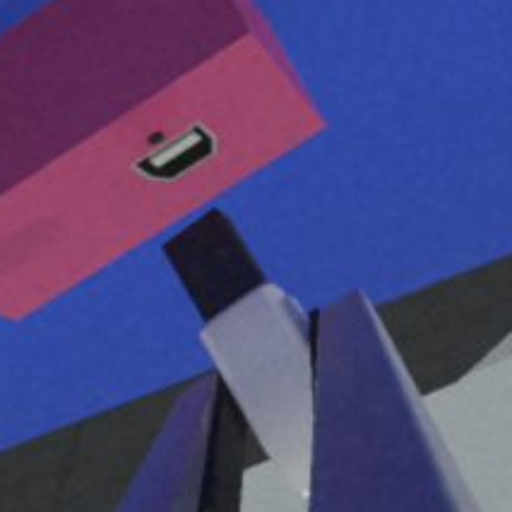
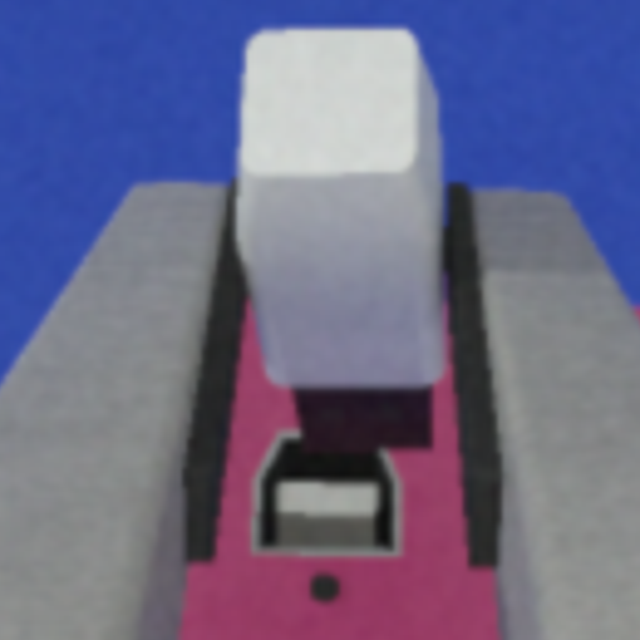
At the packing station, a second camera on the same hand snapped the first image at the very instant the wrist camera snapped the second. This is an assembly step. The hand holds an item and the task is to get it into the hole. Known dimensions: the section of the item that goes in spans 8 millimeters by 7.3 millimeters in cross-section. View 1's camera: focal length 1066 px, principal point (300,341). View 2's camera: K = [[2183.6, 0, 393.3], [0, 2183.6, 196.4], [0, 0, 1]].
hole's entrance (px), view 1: (179,155)
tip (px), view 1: (199,234)
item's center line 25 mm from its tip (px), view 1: (302,407)
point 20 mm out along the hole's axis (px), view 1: (251,296)
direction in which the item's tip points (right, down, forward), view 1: [-0.49, -0.81, 0.33]
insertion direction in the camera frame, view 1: [-0.44, -0.86, 0.26]
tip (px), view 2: (369,400)
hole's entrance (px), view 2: (327,493)
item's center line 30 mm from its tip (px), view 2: (335,144)
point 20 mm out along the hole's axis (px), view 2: (328,338)
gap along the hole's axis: 9 mm
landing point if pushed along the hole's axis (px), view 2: (366,467)
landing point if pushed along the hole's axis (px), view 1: (167,171)

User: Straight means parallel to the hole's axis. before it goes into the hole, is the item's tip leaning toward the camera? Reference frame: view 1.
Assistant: no

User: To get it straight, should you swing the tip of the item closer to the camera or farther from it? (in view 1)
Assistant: closer

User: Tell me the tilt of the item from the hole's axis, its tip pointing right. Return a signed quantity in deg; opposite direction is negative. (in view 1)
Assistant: -4

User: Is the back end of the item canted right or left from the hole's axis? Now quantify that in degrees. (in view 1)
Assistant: right, 4 degrees

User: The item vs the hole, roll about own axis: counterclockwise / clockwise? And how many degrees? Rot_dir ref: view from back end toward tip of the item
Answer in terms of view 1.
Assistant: 0 degrees

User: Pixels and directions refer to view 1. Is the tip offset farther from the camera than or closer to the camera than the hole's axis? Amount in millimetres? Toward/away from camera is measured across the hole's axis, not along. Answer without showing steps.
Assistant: farther, 2 mm

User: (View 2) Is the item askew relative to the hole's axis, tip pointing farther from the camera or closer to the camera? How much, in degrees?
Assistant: farther, 3 degrees
